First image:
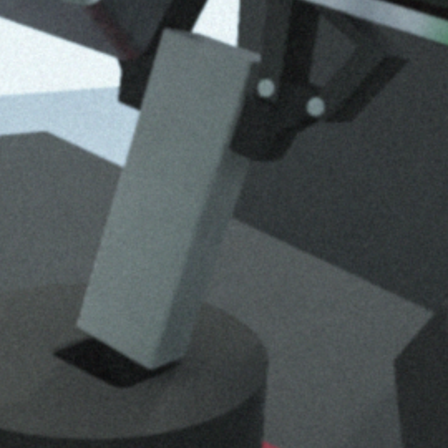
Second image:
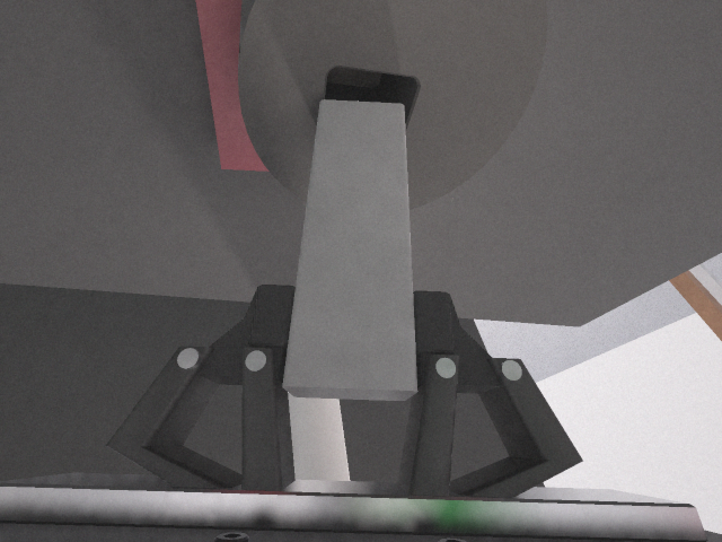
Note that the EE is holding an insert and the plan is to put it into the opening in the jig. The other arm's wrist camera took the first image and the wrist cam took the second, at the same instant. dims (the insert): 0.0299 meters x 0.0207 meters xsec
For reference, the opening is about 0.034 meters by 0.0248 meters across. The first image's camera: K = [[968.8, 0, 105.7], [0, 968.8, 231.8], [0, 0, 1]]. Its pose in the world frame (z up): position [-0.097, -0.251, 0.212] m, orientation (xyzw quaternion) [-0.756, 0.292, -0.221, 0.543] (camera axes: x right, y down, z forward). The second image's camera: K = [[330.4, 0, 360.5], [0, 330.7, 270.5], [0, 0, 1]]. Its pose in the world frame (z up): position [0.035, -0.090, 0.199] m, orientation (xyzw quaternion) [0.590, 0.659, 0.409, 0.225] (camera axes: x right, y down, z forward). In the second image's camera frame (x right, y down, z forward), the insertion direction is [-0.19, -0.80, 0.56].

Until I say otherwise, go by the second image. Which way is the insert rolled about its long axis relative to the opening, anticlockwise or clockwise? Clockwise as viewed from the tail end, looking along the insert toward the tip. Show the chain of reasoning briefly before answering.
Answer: Across its tip, its midline runs from (321, 124) to (401, 128)
Matched to the opening, that would run from (321, 118) to (399, 134)
So it's rolled about 10° anticlockwise
So: Anticlockwise

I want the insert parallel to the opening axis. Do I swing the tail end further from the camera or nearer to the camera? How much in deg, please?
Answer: 4° nearer

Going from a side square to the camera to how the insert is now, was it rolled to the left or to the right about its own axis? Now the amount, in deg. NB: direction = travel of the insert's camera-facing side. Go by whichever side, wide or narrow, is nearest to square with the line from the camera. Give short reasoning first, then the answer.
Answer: Across its tip, its midline runs from (321, 124) to (401, 128)
Square to the camera, that would run from (321, 124) to (401, 128)
So it's rolled about 0°
So: 0°

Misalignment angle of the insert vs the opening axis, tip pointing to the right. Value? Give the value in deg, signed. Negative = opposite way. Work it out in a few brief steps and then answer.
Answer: Tip at (361, 126)
50 mm back along its center line: (356, 239)
If it were straight, that would be at (393, 222)
The difference has a component of 41.2 px to the left
At about 3.35 px/mm, that's 41.2 / 3.35 = 12.3 mm
Its tail end leans asin(12.3 / 50) = 14° that way, so its tip points to the right
So: 14

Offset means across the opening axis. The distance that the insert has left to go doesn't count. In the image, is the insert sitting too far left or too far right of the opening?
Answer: Left

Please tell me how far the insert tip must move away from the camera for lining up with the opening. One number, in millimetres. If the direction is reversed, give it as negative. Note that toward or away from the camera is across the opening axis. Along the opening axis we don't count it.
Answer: -1.9
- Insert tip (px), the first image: (130, 340)
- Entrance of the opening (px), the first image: (113, 358)
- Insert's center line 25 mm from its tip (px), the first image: (153, 268)
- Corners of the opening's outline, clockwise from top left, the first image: (48, 351), (105, 330), (179, 364), (122, 389)
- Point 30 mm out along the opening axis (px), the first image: (115, 268)
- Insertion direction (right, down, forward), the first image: [-0.02, 0.95, 0.31]
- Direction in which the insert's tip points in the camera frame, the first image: [-0.27, 0.91, 0.31]
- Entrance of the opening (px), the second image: (369, 108)
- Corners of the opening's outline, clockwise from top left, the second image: (328, 66), (421, 79), (401, 140), (321, 134)
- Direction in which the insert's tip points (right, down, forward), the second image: [0.03, -0.89, 0.46]
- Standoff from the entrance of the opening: 6.0 mm
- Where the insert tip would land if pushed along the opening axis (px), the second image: (358, 117)
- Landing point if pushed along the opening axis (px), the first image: (130, 357)
